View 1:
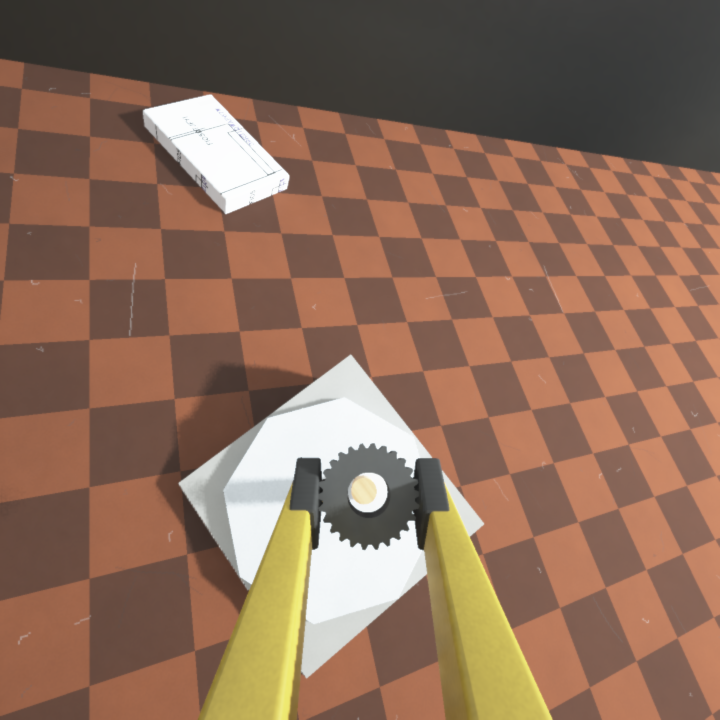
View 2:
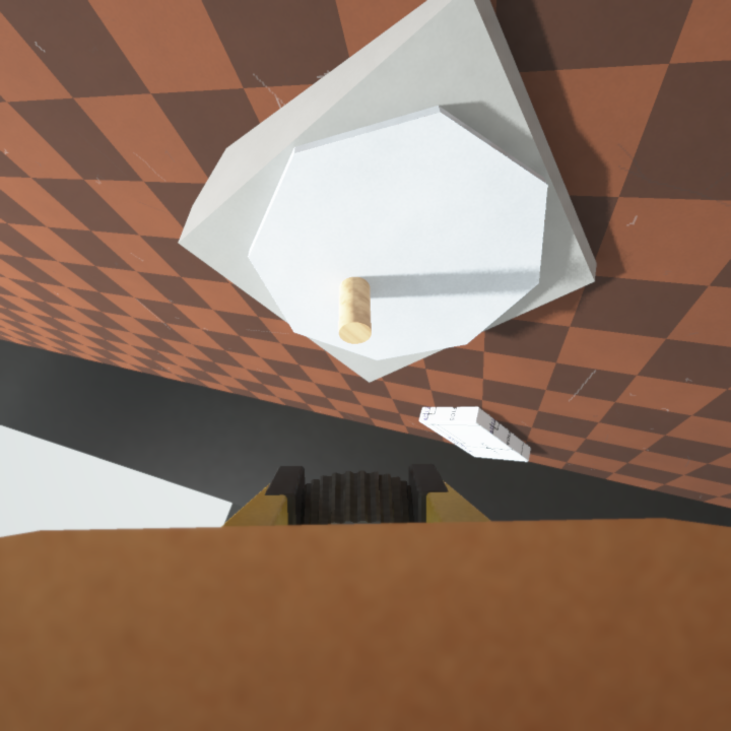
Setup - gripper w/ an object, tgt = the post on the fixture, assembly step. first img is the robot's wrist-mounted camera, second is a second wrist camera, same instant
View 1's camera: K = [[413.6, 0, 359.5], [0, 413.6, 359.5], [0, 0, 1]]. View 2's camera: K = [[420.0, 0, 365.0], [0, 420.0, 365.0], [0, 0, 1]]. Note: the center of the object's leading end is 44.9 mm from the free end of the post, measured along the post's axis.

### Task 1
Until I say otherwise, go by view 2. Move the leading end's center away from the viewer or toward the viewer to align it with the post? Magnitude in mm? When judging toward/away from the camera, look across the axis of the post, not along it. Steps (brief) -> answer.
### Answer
Leading end at [357, 492], post at [355, 333]
Gap along the axis ≈ 44.9 mm
Pushed straight on, it lands at [355, 342]
Its miss has a component of 8.8 px away from the viewer
Scale that way ≈ 2.24 px/mm
Offset = 8.8 / 2.24 = 3.9 mm
Answer: 3.9 mm toward

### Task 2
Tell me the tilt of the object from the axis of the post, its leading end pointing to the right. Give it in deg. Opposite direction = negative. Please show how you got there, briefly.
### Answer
Leading end at [357, 492]
10 mm back along its center line: [357, 537]
If it were straight, that would be at [357, 537]
The difference has a component of 0.0 px to the left
At about 4.63 px/mm, that's 0.0 / 4.63 = 0.0 mm
Its tail end leans asin(0.0 / 10) = 0° that way
Answer: 0

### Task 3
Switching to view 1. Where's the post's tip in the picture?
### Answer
[364, 491]

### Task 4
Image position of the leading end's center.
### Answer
[367, 491]

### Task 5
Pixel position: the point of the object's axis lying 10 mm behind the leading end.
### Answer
[368, 495]

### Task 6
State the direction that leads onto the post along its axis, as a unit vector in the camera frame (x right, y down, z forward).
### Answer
[-0.01, 0.22, 0.98]

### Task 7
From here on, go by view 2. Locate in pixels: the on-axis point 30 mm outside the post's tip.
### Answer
[356, 426]

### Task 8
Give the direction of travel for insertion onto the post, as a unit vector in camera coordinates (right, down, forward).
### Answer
[-0.02, -0.80, 0.60]

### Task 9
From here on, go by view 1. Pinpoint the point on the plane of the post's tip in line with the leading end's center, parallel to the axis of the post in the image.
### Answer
[364, 480]
